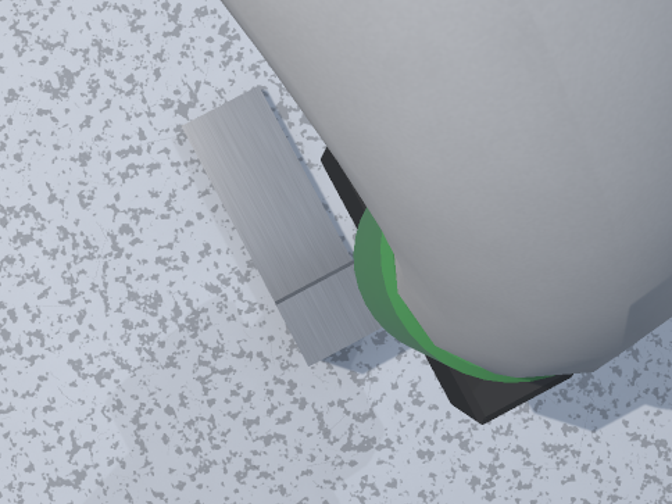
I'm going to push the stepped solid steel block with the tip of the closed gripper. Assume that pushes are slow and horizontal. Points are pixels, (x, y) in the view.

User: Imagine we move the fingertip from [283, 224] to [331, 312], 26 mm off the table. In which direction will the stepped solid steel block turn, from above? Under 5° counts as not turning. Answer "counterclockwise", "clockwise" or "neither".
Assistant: neither
